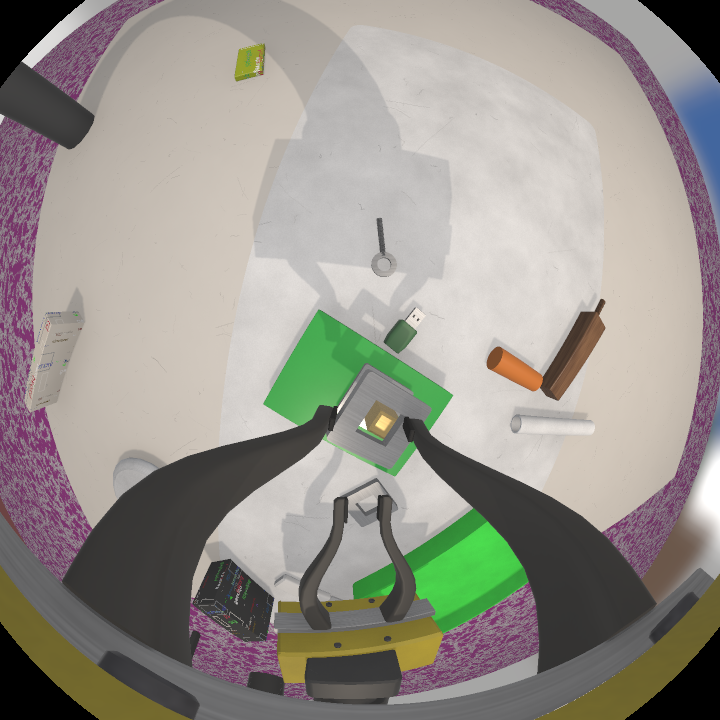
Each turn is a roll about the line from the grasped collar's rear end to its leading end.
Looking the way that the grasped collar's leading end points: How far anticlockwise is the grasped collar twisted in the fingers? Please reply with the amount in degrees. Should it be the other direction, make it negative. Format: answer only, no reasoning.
-24
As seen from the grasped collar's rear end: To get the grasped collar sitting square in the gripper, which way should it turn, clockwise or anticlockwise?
anticlockwise
